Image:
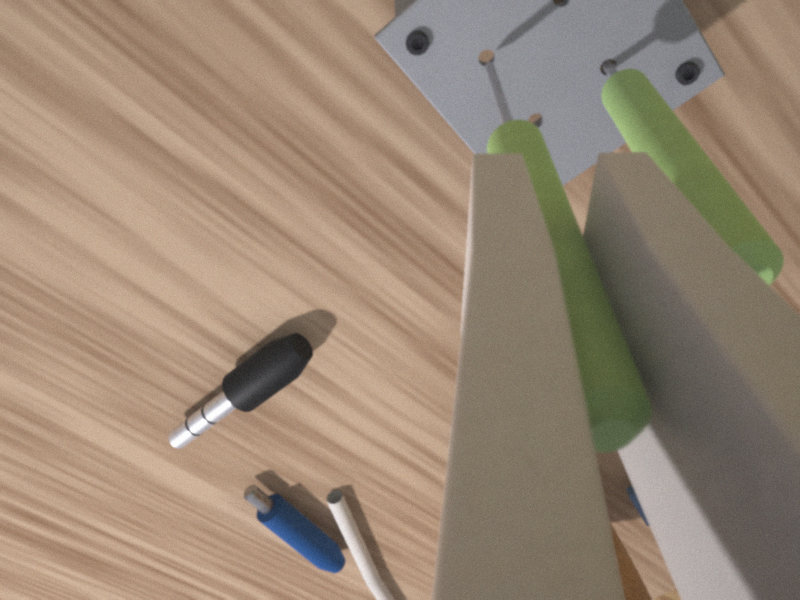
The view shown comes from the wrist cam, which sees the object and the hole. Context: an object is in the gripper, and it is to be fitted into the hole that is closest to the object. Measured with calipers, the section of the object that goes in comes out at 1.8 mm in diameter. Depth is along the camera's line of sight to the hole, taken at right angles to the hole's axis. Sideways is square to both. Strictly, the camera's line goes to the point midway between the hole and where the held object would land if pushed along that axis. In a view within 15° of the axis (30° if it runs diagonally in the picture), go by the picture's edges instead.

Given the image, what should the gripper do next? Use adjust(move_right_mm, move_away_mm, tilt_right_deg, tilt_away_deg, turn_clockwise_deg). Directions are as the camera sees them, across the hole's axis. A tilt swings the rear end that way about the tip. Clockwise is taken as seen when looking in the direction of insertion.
adjust(0.0, 0.1, 0, 0, 0)
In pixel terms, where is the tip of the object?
(487, 61)
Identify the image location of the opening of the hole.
(486, 58)
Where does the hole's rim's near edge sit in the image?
(484, 50)
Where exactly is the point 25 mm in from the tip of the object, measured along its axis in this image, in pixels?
(506, 119)
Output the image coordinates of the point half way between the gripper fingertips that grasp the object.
(547, 240)
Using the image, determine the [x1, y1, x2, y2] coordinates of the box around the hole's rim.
[478, 49, 495, 66]
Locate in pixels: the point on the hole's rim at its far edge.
(489, 65)
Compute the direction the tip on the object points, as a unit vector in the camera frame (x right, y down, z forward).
[-0.02, -0.62, 0.78]
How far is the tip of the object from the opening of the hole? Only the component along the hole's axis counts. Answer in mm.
2 mm
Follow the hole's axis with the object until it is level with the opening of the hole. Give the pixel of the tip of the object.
(486, 57)
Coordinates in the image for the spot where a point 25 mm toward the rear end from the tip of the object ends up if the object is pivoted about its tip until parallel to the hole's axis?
(506, 119)
